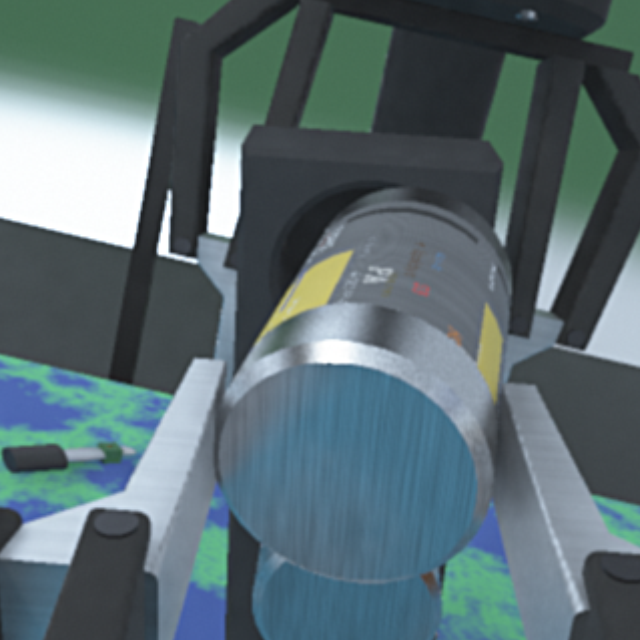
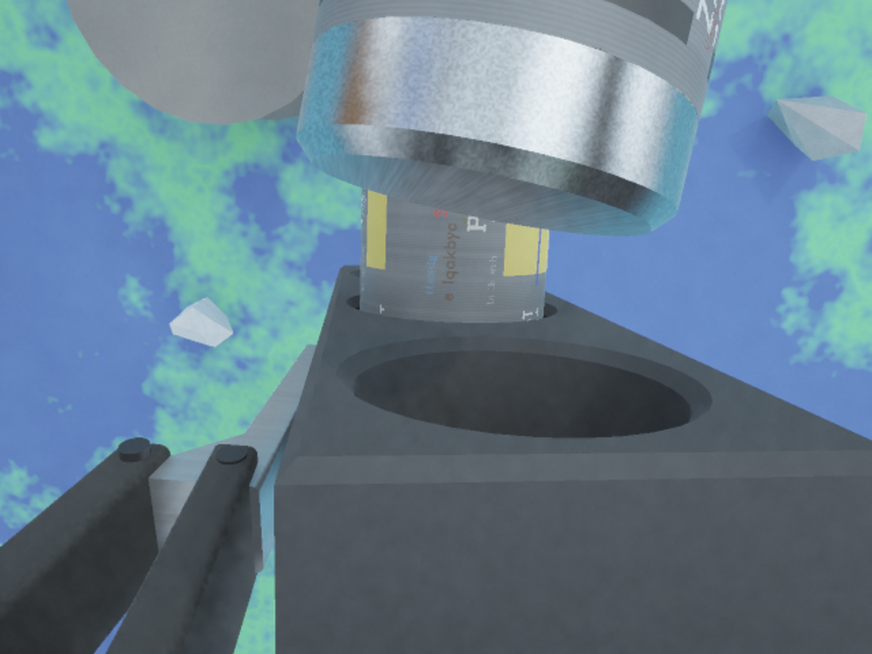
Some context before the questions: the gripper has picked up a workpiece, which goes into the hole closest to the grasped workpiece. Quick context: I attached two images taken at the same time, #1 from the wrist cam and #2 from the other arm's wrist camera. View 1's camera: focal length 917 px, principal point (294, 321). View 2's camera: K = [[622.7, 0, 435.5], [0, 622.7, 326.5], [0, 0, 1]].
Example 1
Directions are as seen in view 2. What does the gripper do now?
Swing the workpiece's back end 9 degrees left and 7 degrees toward the camera, pivoting on its leading end. Move the workpiece 5.7 mm right and 10.0 mm away from the camera. Then guide it straight in.
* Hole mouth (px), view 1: (369, 279)
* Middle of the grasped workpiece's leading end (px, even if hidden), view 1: (411, 279)
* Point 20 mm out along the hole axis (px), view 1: (369, 311)
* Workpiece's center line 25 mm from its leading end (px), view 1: (393, 332)
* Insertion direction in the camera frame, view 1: [0.07, -0.38, 0.92]
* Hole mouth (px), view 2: (517, 373)
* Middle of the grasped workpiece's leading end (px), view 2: (479, 200)
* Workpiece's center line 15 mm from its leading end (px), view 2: (508, 62)
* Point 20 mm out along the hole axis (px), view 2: (527, 218)
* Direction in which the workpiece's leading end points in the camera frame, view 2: [-0.20, 0.98, 0.08]
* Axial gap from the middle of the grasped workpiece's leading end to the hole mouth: 21.8 mm
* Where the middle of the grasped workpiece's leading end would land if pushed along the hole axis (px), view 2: (469, 391)
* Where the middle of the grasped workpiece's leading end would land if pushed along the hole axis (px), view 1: (406, 247)
